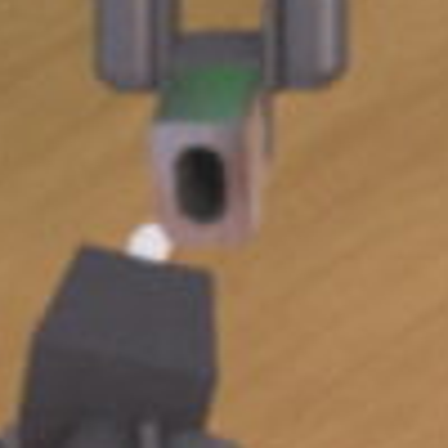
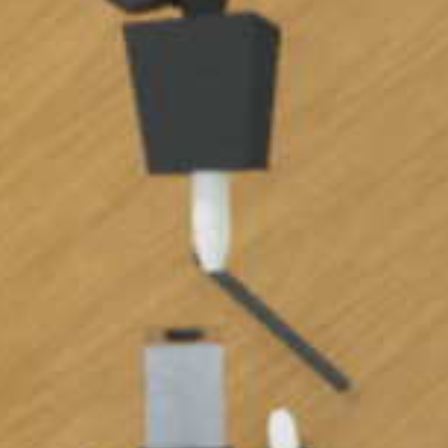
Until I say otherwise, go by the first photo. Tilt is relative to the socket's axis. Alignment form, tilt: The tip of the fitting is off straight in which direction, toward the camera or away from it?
The tip is off straight by 4° toward the camera.
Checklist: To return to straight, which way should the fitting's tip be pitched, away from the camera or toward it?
The tip should be pitched 4° away from the camera.
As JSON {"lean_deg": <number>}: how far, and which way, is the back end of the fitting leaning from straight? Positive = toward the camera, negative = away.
{"lean_deg": -4}
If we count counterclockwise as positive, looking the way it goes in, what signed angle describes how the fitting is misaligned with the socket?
-15°
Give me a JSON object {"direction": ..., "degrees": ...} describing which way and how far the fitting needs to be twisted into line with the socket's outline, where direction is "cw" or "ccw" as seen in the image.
{"direction": "ccw", "degrees": 15}
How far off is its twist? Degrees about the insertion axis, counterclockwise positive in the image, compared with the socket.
-15
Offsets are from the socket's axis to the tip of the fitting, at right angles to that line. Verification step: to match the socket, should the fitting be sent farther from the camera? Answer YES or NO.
NO
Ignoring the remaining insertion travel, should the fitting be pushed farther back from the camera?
No.
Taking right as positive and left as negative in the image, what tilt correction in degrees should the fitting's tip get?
3°
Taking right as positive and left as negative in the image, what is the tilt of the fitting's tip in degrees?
-3°
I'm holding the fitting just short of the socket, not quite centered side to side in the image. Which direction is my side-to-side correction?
Rightward.
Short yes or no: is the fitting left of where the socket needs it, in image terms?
Yes
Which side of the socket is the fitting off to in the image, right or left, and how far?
Left, 3.3 mm
